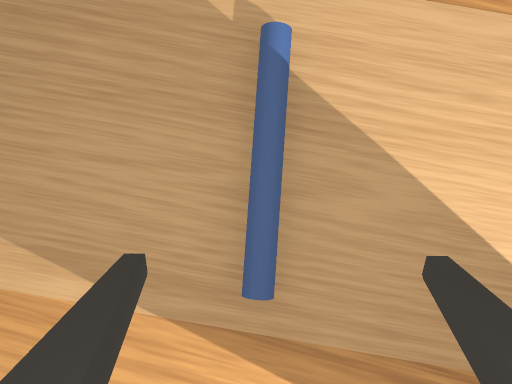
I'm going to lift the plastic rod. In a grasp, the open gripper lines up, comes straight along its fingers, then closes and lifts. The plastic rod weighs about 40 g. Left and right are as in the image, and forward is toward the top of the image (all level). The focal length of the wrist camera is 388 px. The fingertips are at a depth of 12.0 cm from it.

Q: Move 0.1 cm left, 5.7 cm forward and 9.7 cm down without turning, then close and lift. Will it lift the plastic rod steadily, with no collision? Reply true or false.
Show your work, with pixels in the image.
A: Open fingertips: (194, 139) and (345, 141)
Their height above the table: 2.0 cm
Way in: clear.
The fingers overlap it by 0.1 cm from their tips.
They meet a corner or a slope.
That's too steep for friction to hold.
Answer: false
